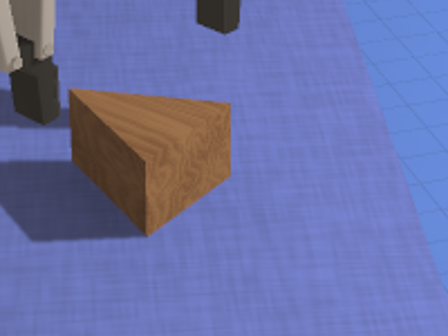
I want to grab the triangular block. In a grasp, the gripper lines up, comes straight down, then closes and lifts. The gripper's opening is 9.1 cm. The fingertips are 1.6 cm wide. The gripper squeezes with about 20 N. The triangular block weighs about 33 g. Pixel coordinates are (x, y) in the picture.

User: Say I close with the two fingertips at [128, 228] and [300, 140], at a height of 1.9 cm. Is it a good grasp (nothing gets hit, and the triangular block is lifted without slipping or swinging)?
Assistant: No.
